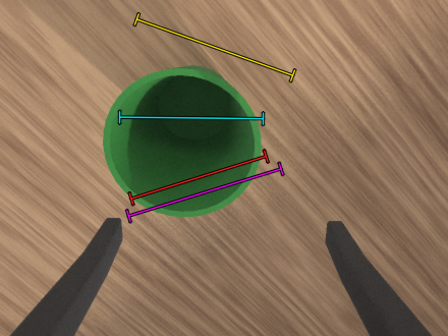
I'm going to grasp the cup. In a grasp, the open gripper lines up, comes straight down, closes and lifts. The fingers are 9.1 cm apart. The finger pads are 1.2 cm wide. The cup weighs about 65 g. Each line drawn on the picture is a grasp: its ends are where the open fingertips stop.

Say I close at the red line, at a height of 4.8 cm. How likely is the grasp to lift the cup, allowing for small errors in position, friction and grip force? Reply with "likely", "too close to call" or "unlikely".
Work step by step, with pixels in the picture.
Open fingertips: [131, 198] and [266, 156]
Way in: clear.
The fingers overlap it by 3.6 cm from their tips.
They meet a corner or a slope.
That's too steep for friction to hold.
Answer: unlikely
